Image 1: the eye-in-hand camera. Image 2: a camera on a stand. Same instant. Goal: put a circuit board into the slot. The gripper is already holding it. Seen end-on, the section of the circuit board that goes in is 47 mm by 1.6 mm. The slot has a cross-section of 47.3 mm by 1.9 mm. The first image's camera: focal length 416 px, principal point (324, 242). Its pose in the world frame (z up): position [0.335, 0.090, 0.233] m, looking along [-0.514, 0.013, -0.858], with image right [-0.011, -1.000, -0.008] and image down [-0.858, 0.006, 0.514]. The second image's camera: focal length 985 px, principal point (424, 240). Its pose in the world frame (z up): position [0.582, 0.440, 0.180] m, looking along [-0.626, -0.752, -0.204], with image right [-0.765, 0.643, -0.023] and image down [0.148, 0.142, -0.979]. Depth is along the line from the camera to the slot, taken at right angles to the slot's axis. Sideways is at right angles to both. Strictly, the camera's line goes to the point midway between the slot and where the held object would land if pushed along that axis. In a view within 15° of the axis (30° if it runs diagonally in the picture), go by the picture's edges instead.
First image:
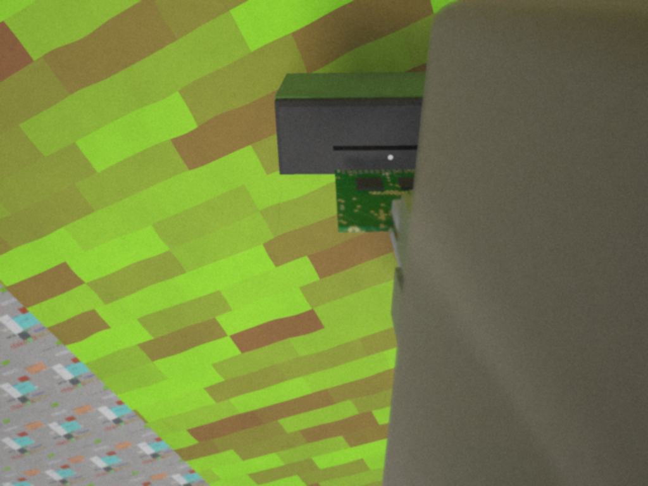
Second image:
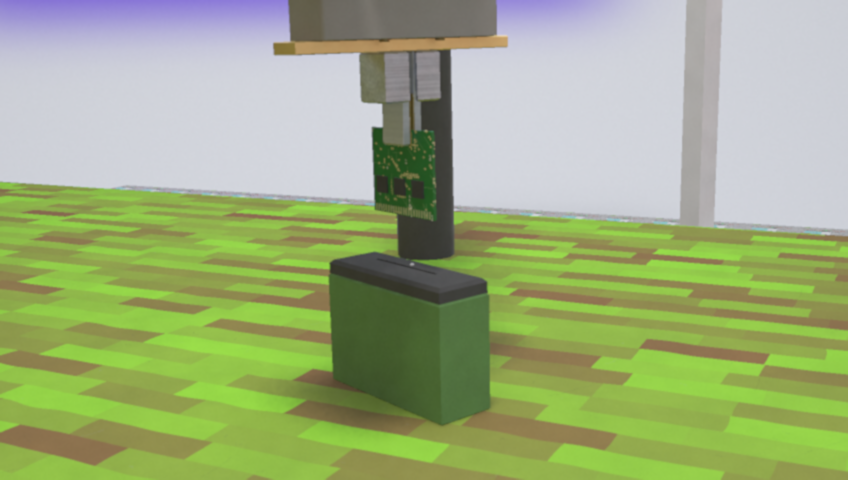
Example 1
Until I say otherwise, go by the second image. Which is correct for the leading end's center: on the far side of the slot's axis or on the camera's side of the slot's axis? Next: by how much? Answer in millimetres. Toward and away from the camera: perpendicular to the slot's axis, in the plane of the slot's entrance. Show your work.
The second image: leading end at (404, 215), slot at (405, 266)
The first image: leading end at (400, 171), slot at (391, 147)
Let g be the gap along the axis, d the offset away from the second image's camera, and s the offset to the right in the second image
s ≈ 0.0 mm
In the second image it looks 25.3 mm out along the axis: 0.97 g + 0.23 d = 25.3
In the first image it looks 8.9 mm out along the axis: 0.34 g + 0.84 d + 0.42 s = 8.9
Solving: g = 26.1 mm, d = 0.0 mm
Answer: 0.0 mm
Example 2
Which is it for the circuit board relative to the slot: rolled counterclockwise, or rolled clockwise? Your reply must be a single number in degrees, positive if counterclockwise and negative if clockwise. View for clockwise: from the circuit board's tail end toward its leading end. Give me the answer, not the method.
0
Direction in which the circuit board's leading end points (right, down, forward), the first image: [0.00, -0.51, 0.86]
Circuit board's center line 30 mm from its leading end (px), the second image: (402, 155)
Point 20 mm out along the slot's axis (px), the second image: (404, 227)
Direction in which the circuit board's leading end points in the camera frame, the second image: [0.03, 0.98, 0.20]
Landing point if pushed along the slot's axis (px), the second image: (405, 266)
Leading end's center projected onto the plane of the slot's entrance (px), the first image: (391, 147)
